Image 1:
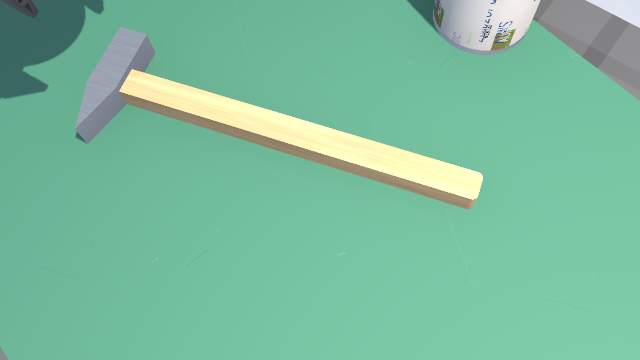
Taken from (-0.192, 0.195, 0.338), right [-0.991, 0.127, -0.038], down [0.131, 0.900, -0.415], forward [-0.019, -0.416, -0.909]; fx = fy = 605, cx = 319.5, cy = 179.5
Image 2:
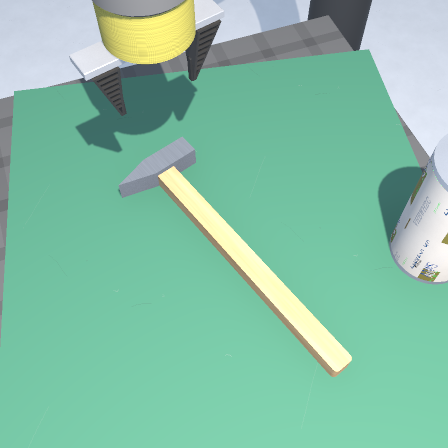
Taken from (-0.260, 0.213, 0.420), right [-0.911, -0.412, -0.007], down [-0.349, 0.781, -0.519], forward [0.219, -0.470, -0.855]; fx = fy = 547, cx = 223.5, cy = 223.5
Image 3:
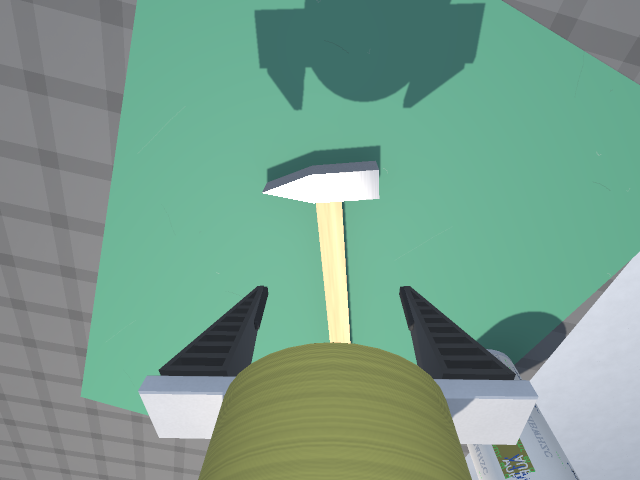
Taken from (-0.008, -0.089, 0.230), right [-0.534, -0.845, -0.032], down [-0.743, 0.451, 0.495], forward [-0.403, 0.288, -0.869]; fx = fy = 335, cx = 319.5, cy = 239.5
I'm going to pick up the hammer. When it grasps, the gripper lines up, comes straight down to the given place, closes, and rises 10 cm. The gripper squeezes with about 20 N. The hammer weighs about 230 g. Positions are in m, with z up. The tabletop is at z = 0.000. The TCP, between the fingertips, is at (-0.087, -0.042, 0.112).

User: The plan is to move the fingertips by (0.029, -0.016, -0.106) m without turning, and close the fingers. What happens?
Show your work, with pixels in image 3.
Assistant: Open fingertips: (287, 152) and (374, 150)
Their height above the table: 0.006 m
Way in: clear.
Between the pads: nothing. They close 0.006 m to the side of it.
Answer: The fingers miss it, and close on air.
